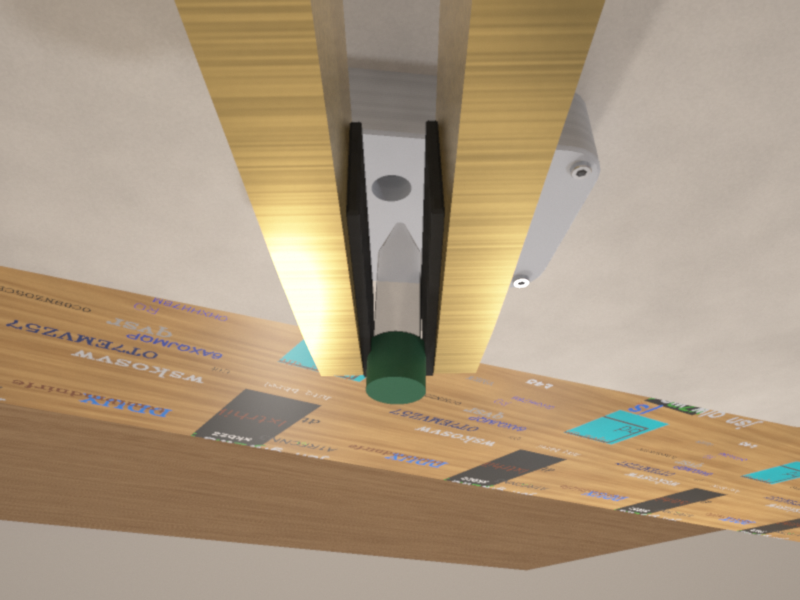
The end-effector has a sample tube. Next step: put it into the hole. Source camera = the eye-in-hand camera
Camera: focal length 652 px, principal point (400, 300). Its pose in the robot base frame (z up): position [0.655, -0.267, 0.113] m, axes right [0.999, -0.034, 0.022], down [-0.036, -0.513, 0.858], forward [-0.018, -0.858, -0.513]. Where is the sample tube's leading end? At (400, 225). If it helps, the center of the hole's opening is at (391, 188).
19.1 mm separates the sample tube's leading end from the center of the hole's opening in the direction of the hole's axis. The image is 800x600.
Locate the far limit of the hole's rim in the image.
(391, 201)
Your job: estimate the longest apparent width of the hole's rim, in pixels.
40 px
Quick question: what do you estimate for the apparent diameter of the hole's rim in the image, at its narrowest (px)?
26 px
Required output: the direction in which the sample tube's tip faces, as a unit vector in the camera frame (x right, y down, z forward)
[0.02, -0.82, 0.57]
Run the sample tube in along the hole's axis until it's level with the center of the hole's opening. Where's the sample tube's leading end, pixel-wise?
(398, 151)
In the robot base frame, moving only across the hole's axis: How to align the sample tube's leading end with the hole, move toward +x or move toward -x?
-x
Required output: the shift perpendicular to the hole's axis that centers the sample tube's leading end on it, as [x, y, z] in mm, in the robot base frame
[-1.9, -11.5, 0.0]
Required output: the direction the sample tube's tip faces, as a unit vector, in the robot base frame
[0.04, -0.07, -1.00]
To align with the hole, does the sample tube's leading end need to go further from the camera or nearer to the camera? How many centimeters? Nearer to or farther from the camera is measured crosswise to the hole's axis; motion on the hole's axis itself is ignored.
Further, 1.15 cm
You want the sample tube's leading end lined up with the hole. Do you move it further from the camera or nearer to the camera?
Further
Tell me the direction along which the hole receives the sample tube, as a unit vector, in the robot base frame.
[0.00, 0.00, -1.00]
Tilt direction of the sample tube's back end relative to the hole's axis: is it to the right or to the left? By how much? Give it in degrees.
Left, 2.4°
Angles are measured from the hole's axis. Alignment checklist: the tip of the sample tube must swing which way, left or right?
left
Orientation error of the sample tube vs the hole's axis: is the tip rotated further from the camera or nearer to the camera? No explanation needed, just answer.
Further
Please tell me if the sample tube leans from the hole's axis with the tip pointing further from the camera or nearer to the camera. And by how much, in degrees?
Further, 4.1°
